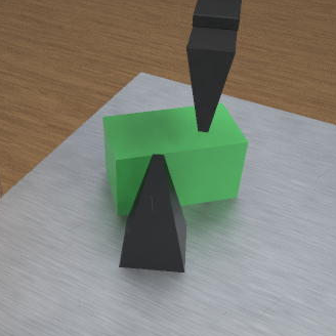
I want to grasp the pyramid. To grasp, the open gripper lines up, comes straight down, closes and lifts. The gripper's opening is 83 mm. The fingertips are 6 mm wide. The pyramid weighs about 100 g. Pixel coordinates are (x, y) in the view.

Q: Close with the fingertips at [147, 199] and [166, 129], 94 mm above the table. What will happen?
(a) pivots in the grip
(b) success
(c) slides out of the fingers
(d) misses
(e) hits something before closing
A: b
